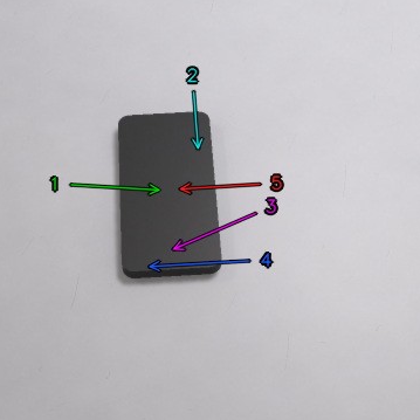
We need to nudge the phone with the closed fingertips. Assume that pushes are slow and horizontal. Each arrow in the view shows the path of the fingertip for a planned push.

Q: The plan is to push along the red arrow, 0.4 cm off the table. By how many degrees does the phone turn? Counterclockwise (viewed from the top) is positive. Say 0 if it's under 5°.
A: 0
